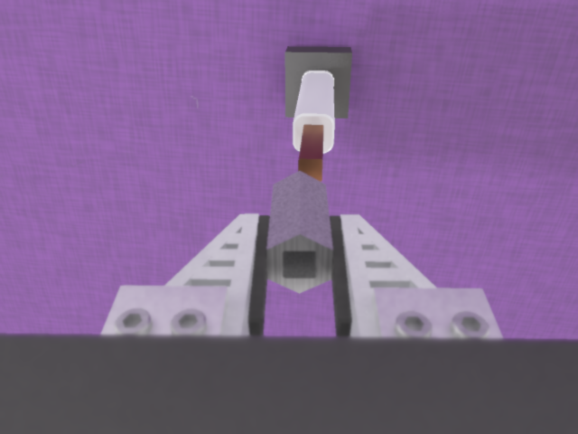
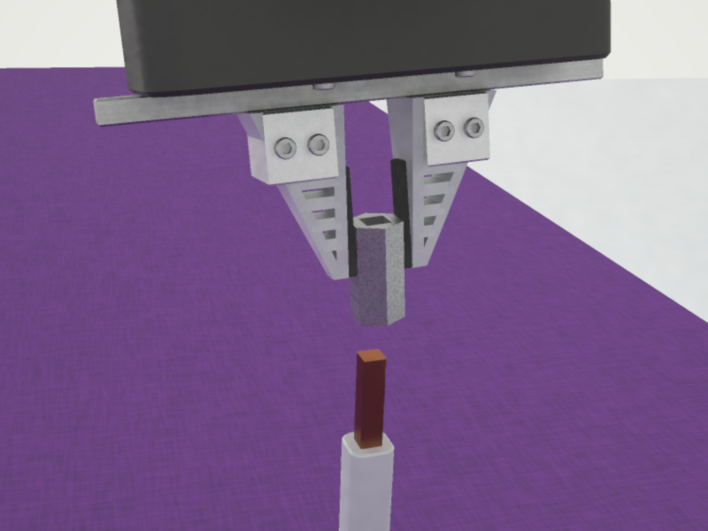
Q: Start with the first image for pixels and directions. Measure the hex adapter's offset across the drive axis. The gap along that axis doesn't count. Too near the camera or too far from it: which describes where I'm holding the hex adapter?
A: Too far from it.
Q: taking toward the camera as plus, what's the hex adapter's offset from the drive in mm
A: -2.8 mm
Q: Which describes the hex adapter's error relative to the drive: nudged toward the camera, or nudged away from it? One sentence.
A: It's nudged away from the camera.
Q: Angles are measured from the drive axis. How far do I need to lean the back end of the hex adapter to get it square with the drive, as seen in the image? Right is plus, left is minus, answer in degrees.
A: -4°
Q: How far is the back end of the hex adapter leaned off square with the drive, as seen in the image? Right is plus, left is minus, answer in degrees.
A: 4°
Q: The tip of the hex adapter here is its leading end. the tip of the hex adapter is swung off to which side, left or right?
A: left
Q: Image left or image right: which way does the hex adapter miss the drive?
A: Image left
